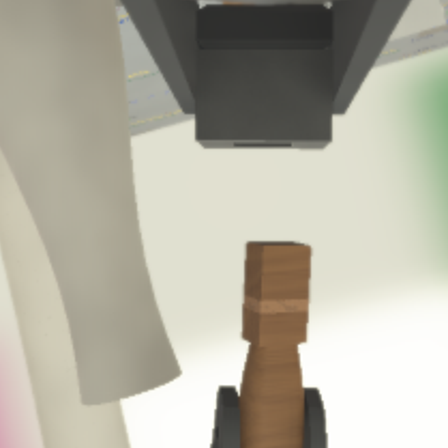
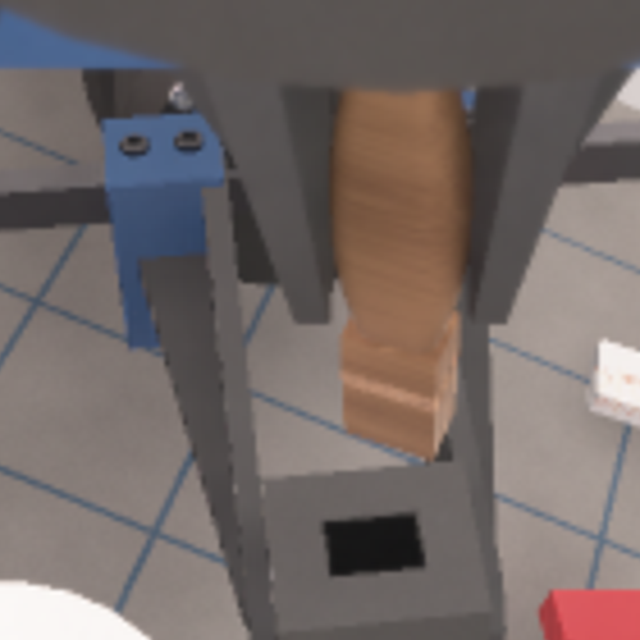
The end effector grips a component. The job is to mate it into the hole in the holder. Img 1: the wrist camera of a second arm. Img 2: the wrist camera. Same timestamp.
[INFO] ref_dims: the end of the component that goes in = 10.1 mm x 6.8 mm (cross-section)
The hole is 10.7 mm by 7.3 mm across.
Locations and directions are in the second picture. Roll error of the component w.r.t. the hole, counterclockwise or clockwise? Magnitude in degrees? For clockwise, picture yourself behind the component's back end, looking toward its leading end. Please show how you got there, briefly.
Across its leading end, its midline runs from (358, 409) to (441, 436)
Matched to the hole, that would run from (355, 428) to (444, 418)
So it's rolled about 29° clockwise
=> 29° clockwise
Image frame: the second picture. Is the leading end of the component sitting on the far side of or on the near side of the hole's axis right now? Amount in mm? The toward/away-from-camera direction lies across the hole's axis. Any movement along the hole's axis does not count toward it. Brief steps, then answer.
The second picture: leading end at (399, 423), hole at (373, 543)
The first picture: leading end at (278, 243), hole at (263, 145)
Let g be the gap along the axis, d the offset away from the second picture's camera, and s the offset to the right in the second picture
s ≈ 2.3 mm
In the second picture it looks 13.0 mm out along the axis: 0.53 g + 0.85 d - 0.01 s = 13.0
In the first picture it looks 18.0 mm out along the axis: 1.0 g - 0.07 d + 0.01 s = 18.0
Solving: g = 18.3 mm, d = 3.9 mm
=> 3.9 mm to the far side
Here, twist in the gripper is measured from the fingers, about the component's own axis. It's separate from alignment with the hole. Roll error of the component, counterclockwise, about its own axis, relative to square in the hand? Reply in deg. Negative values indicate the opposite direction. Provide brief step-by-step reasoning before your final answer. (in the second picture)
Across its leading end, its midline runs from (358, 409) to (441, 436)
Square in the fingers, that would run from (355, 423) to (444, 423)
So it's rolled about 21° clockwise
=> -21
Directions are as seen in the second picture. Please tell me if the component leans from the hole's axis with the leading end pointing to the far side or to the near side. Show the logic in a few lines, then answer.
Leading end at (399, 423)
30 mm back along its center line: (400, 249)
If it were straight, that would be at (410, 233)
The difference has a component of 15.8 px to the near side
At about 7.99 px/mm, that's 15.8 / 7.99 = 2.0 mm
Its back end leans asin(2.0 / 30) = 4° that way, so its leading end points to the far side
=> Far side
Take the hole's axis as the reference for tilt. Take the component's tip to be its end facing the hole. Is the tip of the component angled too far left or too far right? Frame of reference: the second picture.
Too far right
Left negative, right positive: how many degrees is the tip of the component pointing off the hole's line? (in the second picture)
2°
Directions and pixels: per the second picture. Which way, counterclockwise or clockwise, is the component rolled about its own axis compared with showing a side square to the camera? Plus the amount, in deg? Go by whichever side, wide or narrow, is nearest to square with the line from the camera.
21° clockwise
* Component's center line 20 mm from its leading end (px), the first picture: (273, 351)
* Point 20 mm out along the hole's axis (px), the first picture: (262, 251)
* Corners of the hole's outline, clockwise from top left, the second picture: (324, 521), (415, 512), (424, 565), (331, 575)
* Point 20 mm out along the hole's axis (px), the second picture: (377, 442)
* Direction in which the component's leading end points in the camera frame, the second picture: [0.02, 0.54, 0.84]
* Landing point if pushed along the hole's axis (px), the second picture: (394, 515)
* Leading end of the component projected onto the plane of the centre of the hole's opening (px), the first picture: (279, 143)
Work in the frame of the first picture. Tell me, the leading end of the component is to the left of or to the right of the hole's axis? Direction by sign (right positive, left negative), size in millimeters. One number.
3.0
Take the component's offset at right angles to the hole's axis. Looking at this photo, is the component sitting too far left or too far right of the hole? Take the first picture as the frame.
It's sitting too far right.
